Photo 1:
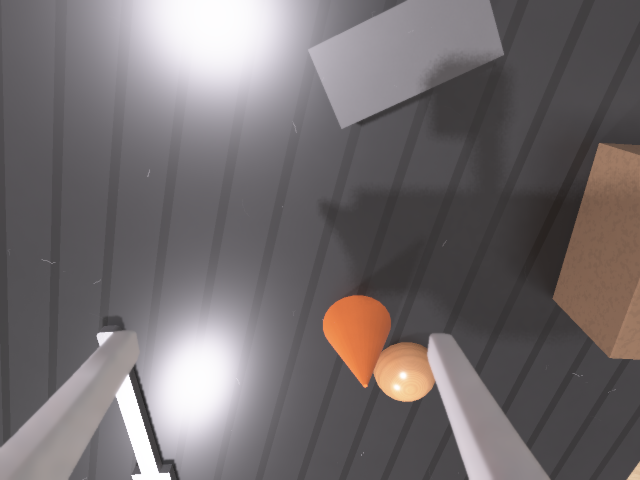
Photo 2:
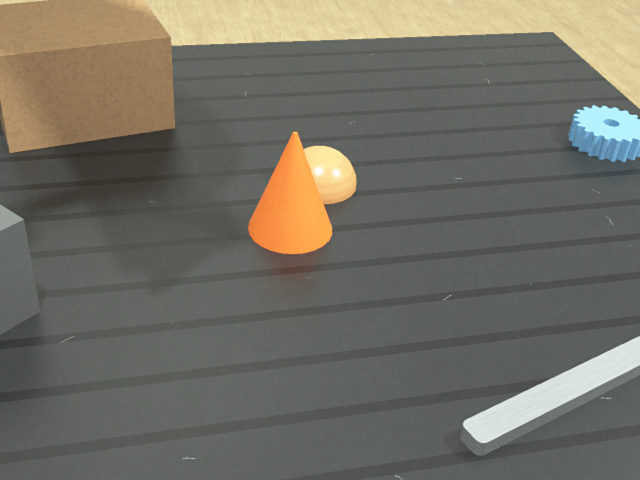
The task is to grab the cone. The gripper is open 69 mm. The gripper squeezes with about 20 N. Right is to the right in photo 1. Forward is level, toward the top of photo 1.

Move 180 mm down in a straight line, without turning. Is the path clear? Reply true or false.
true
